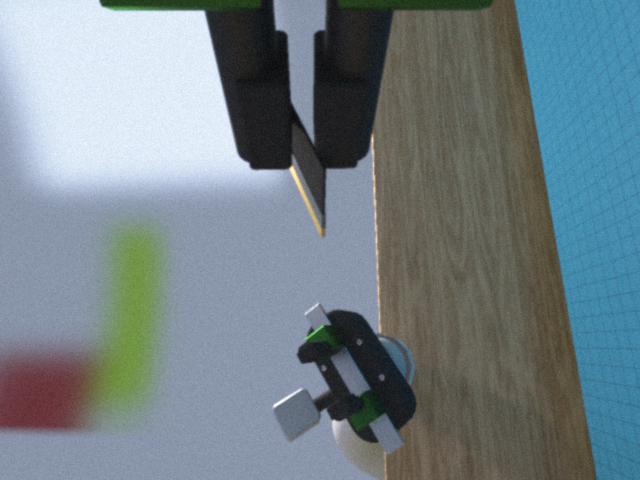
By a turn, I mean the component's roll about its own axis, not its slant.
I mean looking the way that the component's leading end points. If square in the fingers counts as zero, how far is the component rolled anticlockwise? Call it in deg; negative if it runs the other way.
18.8
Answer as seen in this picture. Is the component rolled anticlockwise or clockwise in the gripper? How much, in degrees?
anticlockwise, 18.8 degrees
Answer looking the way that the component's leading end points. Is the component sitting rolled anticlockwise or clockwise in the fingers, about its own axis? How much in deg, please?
anticlockwise, 18.8 degrees
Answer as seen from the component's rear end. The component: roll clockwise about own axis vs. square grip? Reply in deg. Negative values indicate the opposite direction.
-18.8
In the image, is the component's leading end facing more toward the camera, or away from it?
away
